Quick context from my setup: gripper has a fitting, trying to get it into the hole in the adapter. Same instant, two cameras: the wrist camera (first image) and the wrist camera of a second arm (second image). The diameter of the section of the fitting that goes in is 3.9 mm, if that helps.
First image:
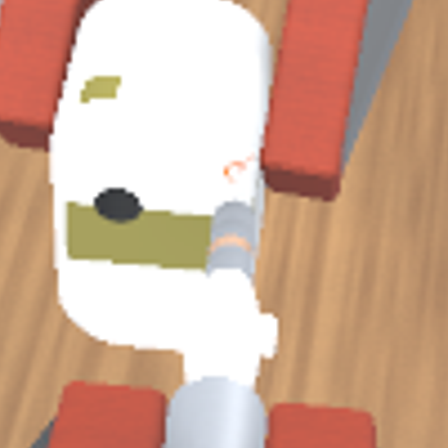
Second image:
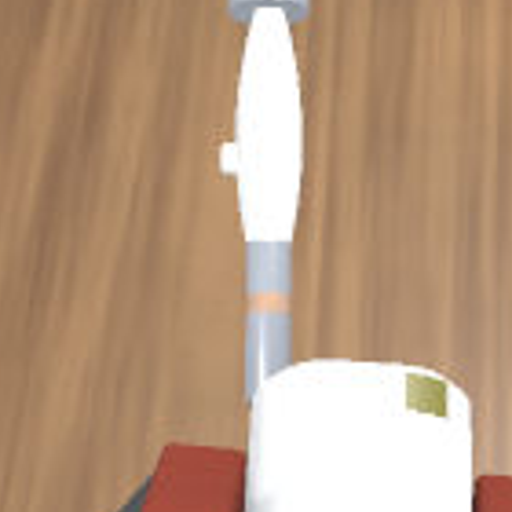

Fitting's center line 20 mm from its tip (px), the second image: (268, 181)
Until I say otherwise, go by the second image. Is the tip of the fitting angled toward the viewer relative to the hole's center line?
No
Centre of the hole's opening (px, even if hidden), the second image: (389, 420)
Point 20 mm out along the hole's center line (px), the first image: (82, 370)
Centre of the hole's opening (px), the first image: (118, 205)
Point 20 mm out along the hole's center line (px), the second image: (391, 229)
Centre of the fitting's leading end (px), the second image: (268, 402)
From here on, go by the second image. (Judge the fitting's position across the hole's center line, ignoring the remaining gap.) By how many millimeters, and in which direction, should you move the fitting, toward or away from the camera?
1.0 mm away from the camera
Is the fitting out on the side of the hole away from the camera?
No
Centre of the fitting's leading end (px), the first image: (234, 219)
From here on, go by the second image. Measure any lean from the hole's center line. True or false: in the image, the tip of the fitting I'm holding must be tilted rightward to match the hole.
False
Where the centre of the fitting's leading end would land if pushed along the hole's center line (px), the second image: (267, 410)
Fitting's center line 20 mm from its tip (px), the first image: (225, 320)
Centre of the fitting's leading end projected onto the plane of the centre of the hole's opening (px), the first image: (235, 213)
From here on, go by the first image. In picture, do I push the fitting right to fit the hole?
No
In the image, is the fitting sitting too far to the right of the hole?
Yes
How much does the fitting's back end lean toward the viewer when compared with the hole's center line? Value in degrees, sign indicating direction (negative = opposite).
21
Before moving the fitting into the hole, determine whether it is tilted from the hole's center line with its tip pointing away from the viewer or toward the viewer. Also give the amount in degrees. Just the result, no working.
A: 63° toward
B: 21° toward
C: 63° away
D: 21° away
D
